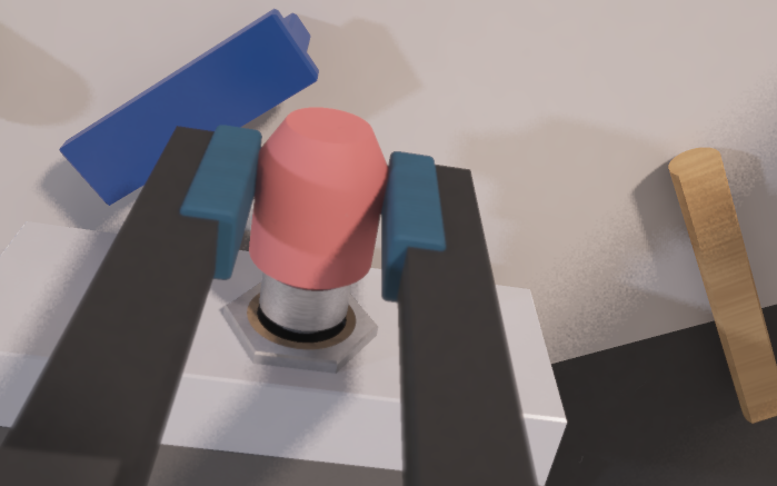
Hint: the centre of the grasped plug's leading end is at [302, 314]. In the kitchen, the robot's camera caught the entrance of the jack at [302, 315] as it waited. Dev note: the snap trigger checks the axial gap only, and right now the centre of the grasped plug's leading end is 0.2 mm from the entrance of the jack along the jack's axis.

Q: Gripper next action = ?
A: It's lined up and straight, so push it straight in.

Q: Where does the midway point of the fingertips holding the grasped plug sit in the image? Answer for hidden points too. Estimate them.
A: [323, 169]

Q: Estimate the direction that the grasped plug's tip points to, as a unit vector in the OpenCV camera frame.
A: [-0.17, 0.85, 0.49]

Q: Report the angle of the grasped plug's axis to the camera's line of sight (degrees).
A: 54.0°

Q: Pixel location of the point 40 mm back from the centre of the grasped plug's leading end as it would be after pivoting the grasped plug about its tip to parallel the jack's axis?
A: [328, 125]

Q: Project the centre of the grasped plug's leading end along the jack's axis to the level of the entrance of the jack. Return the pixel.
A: [302, 315]
